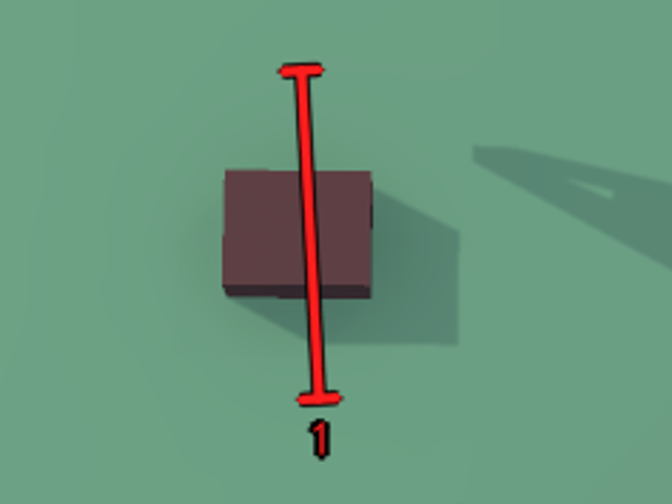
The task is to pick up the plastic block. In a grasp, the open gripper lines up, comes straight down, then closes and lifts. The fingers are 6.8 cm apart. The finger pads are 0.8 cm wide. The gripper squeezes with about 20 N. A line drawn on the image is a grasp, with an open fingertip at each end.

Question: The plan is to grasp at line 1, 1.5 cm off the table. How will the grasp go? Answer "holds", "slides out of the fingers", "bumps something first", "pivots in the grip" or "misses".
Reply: misses
